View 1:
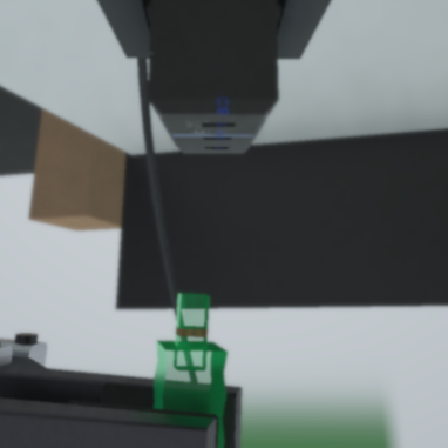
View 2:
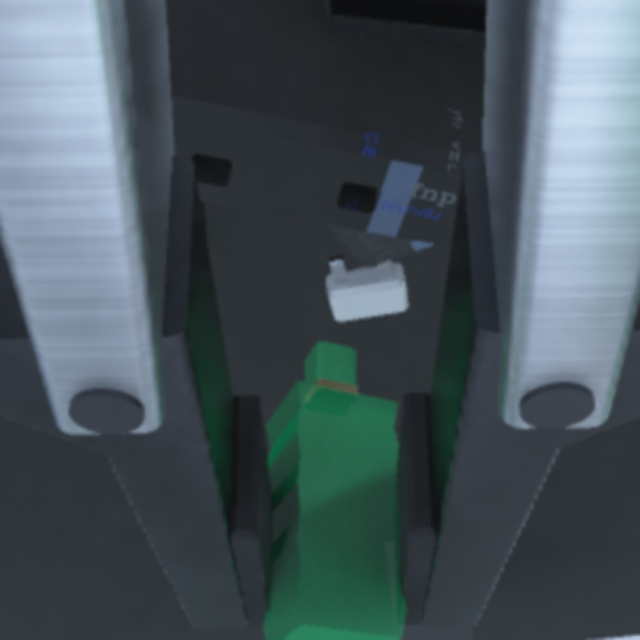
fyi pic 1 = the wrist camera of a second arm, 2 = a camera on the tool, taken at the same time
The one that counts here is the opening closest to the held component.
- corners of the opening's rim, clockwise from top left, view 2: (343, 180), (383, 188), (374, 214), (335, 207)
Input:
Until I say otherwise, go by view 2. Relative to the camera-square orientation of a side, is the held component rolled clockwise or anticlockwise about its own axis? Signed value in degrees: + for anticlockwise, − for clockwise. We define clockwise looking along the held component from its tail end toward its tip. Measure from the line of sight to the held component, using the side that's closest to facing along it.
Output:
-23
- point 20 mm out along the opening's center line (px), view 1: (216, 270)
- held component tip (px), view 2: (330, 355)
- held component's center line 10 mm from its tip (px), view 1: (189, 367)
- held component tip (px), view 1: (193, 294)
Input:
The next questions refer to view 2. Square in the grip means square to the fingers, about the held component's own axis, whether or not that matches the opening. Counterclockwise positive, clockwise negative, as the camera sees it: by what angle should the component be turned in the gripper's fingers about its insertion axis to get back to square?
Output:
23°
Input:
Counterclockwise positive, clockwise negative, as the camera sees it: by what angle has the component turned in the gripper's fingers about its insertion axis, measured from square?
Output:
-23°
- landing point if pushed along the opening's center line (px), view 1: (196, 139)
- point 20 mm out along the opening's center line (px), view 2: (348, 346)
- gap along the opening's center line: 23.7 mm
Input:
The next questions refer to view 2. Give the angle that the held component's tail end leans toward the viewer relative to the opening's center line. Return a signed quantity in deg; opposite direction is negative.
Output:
2
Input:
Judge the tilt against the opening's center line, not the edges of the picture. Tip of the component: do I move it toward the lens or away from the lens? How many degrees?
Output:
Toward the lens, 2°
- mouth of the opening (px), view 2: (358, 198)
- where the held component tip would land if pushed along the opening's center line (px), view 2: (344, 173)
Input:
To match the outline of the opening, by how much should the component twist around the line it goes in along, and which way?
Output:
Anticlockwise, 12°.
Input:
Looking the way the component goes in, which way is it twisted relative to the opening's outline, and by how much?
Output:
Clockwise, 12°
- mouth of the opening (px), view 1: (217, 138)
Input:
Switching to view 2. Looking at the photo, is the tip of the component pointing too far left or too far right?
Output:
It's pointing too far left.
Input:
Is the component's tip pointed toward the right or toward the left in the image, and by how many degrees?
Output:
Toward the left, 4°
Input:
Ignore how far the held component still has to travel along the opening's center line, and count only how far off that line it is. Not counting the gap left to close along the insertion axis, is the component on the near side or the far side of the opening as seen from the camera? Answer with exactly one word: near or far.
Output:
near
